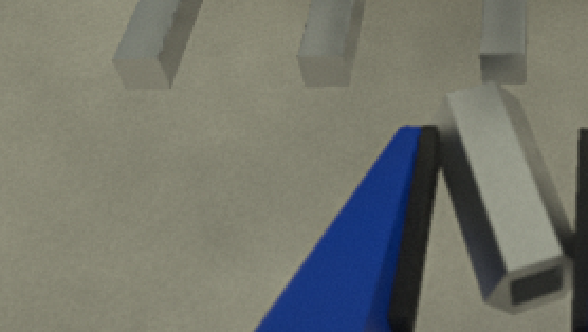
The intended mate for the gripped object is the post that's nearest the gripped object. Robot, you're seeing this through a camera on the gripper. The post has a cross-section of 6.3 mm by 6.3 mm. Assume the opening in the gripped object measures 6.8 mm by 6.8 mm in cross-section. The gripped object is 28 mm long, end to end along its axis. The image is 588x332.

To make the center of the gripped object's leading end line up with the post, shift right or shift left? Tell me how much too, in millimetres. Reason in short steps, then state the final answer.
Leading end at (473, 111), post at (503, 69)
Gap along the axis ≈ 6.0 mm
Pushed straight on, it lands at (475, 79)
Its miss has a component of 27.1 px left
Scale that way ≈ 7.07 px/mm
Offset = 27.1 / 7.07 = 3.8 mm
=> right, 3.8 mm

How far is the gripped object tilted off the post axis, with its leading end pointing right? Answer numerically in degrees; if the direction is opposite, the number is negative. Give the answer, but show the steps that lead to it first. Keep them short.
Leading end at (473, 111)
20 mm back along its center line: (516, 230)
If it were straight, that would be at (464, 232)
The difference has a component of 52.5 px right
At about 8.03 px/mm, that's 52.5 / 8.03 = 6.5 mm
Its tail end leans asin(6.5 / 20) = 19° that way, so its leading end points left
=> -19

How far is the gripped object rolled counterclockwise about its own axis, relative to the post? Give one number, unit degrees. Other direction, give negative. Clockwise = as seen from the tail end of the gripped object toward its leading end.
1

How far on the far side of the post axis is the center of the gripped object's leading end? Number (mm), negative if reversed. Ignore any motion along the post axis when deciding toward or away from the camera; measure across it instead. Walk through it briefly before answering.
Leading end at (473, 111), post at (503, 69)
Gap along the axis ≈ 6.0 mm
Pushed straight on, it lands at (475, 79)
Its miss has a component of 12.3 px away from the camera
Scale that way ≈ 4.82 px/mm
Offset = 12.3 / 4.82 = 2.6 mm
=> 2.6

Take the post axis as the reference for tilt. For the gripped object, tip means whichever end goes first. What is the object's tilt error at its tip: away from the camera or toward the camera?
The tip is off by 2° toward the camera.
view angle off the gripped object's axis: 53 deg
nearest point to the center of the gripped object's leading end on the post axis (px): (501, 100)
